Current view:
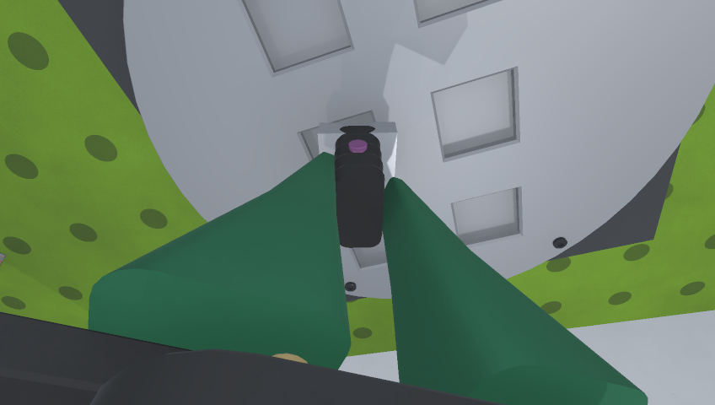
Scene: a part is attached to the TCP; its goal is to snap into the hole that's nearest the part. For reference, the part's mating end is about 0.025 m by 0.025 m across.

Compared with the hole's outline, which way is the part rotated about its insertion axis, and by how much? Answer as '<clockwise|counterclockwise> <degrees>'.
clockwise 16.6

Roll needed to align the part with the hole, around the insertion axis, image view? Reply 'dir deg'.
ccw 16.6

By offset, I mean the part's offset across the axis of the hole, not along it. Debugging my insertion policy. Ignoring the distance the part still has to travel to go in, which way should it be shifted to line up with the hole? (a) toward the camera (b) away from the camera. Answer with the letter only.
b

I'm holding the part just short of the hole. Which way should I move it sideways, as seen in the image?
Left.

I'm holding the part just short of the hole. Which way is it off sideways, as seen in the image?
Right.

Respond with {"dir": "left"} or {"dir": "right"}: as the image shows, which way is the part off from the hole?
{"dir": "right"}

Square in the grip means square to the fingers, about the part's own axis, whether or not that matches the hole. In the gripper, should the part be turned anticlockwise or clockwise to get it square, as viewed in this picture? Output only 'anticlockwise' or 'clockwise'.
clockwise

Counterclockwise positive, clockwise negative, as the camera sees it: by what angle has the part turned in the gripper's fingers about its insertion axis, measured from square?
23.5°
